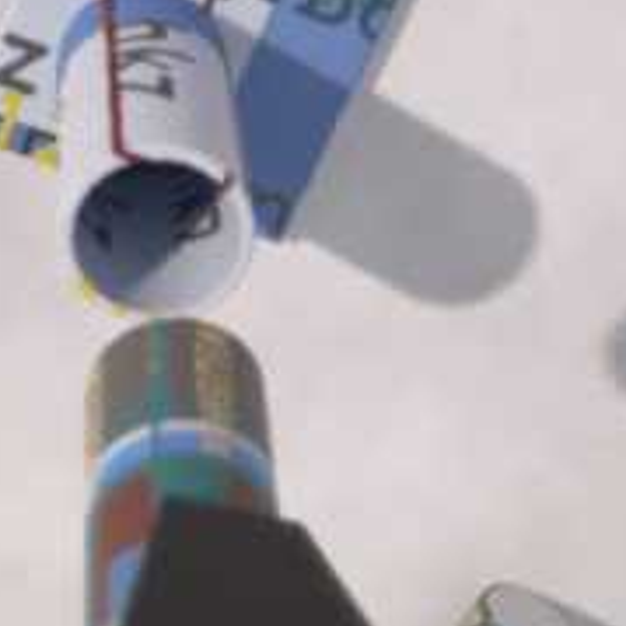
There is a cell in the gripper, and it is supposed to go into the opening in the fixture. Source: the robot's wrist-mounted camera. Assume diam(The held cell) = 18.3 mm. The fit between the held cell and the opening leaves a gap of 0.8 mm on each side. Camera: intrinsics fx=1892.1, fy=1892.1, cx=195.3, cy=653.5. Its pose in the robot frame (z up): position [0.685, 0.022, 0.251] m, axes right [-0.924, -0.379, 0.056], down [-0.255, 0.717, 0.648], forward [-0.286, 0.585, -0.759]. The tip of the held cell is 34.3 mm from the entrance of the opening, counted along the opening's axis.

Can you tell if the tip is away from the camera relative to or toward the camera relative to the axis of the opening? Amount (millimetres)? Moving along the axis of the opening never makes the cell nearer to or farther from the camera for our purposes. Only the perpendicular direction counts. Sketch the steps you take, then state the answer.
Tip at [175, 393], opening at [156, 238]
Gap along the axis ≈ 34.3 mm
Pushed straight in, it lands at [161, 232]
Its miss has a component of 5.0 px toward the camera
Scale that way ≈ 7.78 px/mm
Offset = 5.0 / 7.78 = 0.6 mm
Answer: Toward, 0.6 mm
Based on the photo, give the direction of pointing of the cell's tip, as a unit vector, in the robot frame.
[-0.02, -0.01, -1.00]
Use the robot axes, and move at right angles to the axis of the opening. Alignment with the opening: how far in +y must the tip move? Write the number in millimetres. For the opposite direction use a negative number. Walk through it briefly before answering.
Move right ≈ -0.6 mm, along [-0.90, -0.44, 0.00]
Move away from the camera ≈ 0.6 mm, along [-0.44, 0.90, 0.00]
y: -0.6 × -0.44 + 0.6 × 0.9 = 0.8 mm
Answer: 0.8
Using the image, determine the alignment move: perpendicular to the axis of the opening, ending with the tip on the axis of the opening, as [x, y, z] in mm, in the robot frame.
[0.3, 0.9, 0.0]
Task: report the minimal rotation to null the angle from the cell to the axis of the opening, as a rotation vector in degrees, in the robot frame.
[1, -1, 0]
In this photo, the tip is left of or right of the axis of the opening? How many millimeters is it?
Right, 0.6 mm
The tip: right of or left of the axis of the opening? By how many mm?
Right, 0.6 mm
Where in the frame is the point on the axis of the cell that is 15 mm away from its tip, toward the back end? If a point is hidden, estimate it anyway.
[180, 478]
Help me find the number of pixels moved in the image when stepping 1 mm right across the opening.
8.6
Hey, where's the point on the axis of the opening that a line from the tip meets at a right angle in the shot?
[170, 399]
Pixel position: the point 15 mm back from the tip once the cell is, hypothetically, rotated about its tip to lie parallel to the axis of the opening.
[183, 478]
